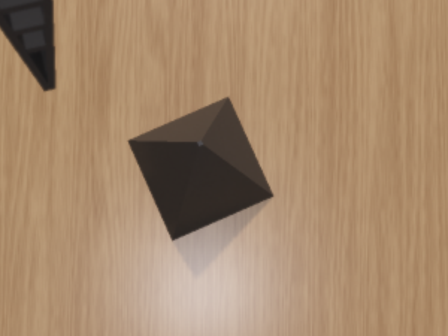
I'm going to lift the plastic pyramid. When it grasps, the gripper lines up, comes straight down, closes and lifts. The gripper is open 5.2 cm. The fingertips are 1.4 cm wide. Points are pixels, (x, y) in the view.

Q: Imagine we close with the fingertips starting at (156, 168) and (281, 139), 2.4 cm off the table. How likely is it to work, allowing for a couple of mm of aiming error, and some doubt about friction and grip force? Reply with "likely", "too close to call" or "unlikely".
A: too close to call
